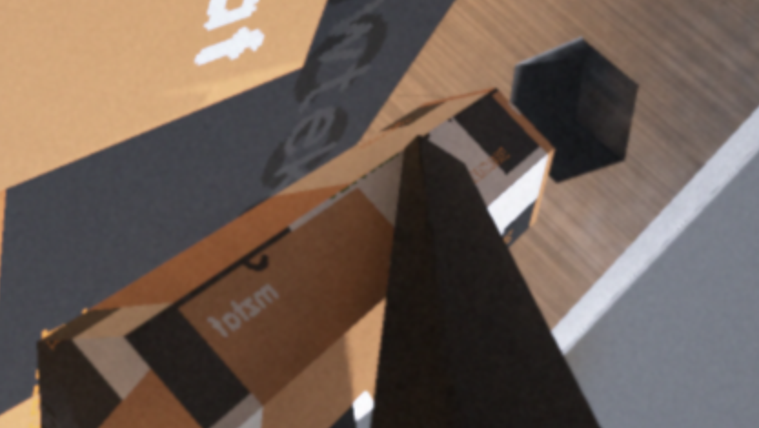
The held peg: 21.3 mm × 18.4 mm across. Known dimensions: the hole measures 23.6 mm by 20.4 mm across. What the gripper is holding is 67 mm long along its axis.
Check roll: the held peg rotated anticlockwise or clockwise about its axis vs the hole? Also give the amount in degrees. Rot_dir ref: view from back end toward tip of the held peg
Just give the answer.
clockwise, 9°

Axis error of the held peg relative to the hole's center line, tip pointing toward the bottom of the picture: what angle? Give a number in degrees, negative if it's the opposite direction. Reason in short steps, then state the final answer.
Tip at (479, 161)
50 mm back along its center line: (251, 341)
If it were straight, that would be at (234, 230)
The difference has a component of 113.8 px toward the bottom of the picture
At about 10.98 px/mm, that's 113.8 / 10.98 = 10.4 mm
Its back end leans asin(10.4 / 50) = 12° that way, so its tip points toward the top of the picture
Answer: -12

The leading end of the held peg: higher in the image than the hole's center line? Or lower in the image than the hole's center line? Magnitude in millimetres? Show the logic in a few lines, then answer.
Tip at (479, 161), hole at (568, 111)
Gap along the axis ≈ 32.7 mm
Pushed straight in, it lands at (570, 136)
Its miss has a component of 24.2 px toward the bottom of the picture
Scale that way ≈ 6.31 px/mm
Offset = 24.2 / 6.31 = 3.8 mm
Answer: lower, 3.8 mm

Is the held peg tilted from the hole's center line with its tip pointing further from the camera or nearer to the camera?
nearer
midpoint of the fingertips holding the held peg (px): (369, 214)
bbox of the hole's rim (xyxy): [505, 40, 637, 181]
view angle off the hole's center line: 21°
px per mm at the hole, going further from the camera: 6.1
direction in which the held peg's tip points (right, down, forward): [0.53, -0.37, 0.76]
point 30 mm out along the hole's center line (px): (486, 130)
